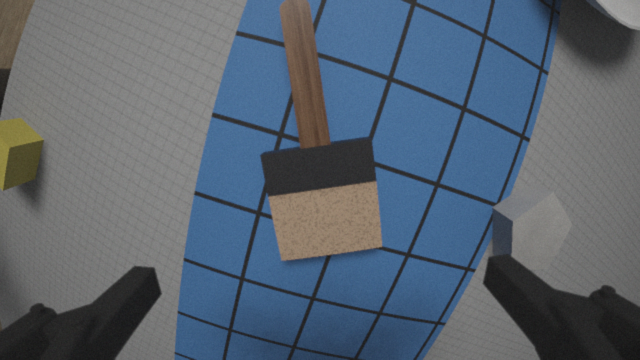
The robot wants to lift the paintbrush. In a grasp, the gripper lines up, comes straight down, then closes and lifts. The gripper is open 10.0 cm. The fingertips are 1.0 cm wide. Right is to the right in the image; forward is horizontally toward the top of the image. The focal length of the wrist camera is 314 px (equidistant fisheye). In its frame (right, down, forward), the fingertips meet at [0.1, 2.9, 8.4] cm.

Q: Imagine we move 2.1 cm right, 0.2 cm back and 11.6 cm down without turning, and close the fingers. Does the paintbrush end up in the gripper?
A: No
